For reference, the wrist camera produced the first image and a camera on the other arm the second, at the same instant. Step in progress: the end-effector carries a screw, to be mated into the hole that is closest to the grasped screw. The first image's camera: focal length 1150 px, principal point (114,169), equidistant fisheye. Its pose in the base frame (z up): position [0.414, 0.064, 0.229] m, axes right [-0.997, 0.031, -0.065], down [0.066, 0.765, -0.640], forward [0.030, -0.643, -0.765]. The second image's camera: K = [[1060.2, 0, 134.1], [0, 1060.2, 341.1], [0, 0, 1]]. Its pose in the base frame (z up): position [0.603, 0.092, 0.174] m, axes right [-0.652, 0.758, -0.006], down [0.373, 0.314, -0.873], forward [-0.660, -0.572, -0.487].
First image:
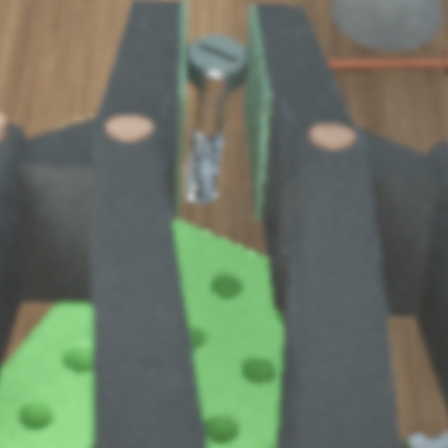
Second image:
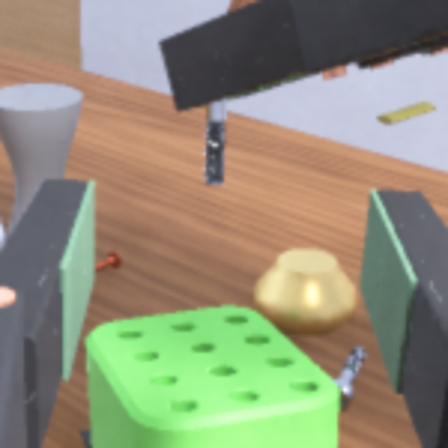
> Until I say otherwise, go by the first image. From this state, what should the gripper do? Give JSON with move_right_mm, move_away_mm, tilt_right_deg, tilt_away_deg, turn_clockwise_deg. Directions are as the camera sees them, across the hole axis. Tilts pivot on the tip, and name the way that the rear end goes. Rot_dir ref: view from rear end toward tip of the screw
{"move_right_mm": -0.2, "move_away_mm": 4.6, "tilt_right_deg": -2, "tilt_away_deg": 0, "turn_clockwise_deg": 0}

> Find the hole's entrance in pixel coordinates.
(189,336)

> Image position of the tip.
(200,194)

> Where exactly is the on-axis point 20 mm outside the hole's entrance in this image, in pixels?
(194,270)

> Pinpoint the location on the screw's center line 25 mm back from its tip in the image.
(214,77)

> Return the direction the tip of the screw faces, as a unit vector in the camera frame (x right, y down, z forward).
[-0.04, 0.71, 0.71]

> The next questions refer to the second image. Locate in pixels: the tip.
(214,182)

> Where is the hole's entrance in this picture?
(202,346)

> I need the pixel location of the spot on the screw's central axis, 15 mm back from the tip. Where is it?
(215,120)

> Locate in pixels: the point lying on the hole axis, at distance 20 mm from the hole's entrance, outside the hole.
(201,274)

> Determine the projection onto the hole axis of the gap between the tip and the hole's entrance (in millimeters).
44.6 mm

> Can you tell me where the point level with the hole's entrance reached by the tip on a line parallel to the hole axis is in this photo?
(215,351)

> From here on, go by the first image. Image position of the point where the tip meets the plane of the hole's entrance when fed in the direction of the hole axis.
(188,355)
